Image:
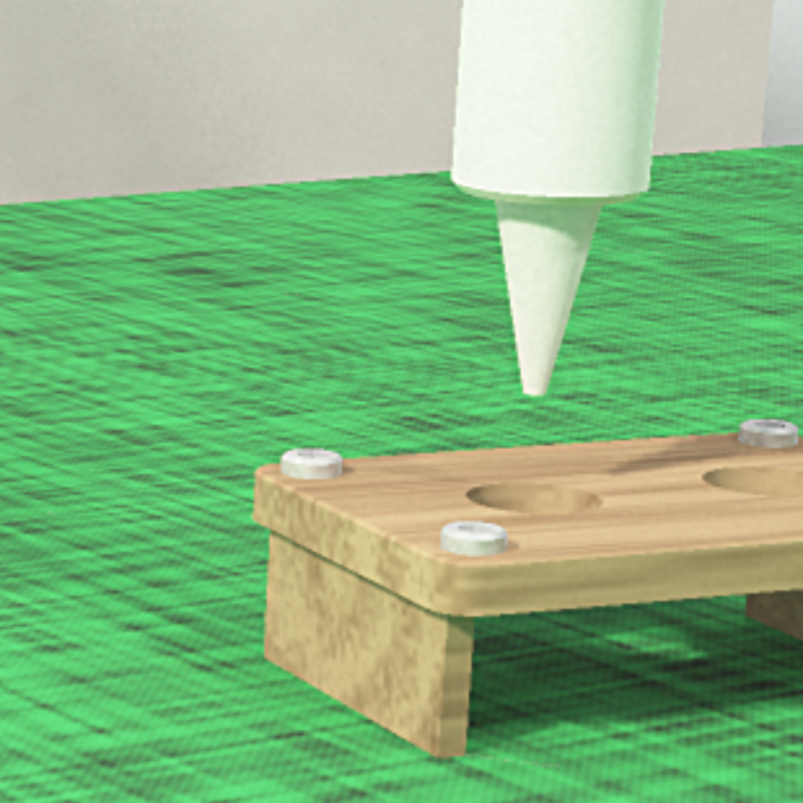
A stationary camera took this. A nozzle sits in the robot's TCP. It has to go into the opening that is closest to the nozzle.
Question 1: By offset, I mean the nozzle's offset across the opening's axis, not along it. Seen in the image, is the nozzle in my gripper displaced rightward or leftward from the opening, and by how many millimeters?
Leftward, 0.7 mm
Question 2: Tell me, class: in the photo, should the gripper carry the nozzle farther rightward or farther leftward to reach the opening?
It should carry it farther rightward.
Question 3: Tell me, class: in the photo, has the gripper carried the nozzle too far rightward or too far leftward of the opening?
It has carried it too far leftward.
